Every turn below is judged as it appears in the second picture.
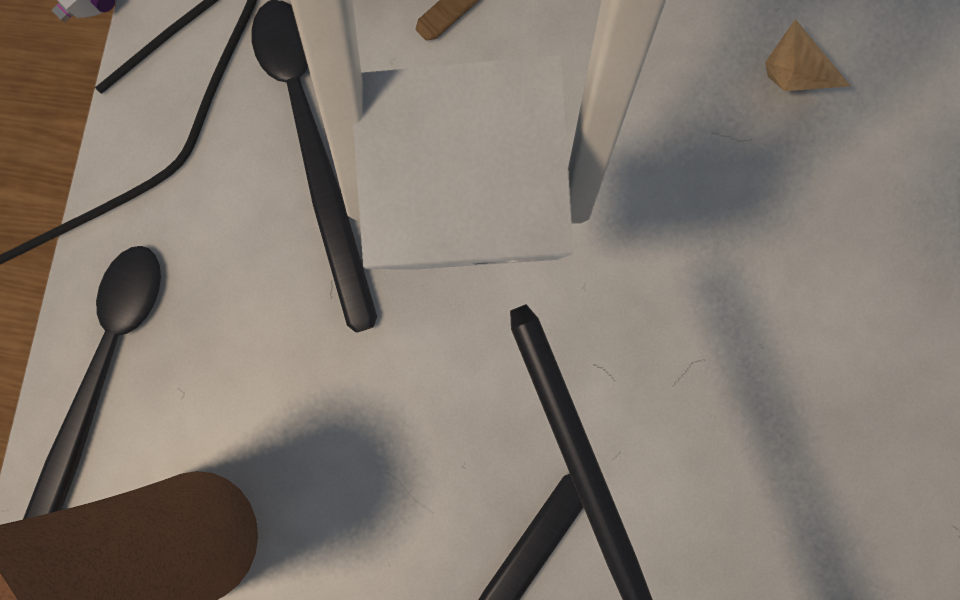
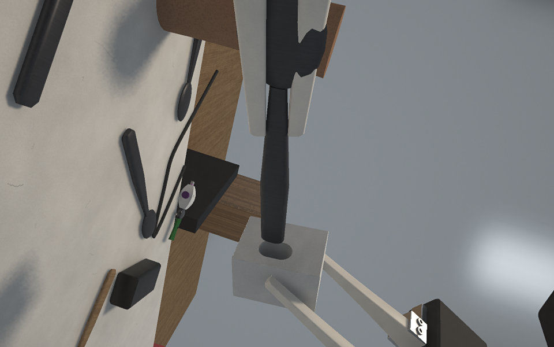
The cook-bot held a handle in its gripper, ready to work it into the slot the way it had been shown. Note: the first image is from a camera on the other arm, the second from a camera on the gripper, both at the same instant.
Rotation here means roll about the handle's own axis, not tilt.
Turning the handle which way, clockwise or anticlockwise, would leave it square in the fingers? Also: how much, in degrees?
anticlockwise, 15°
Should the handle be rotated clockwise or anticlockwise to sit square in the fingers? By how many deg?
anticlockwise, 15°
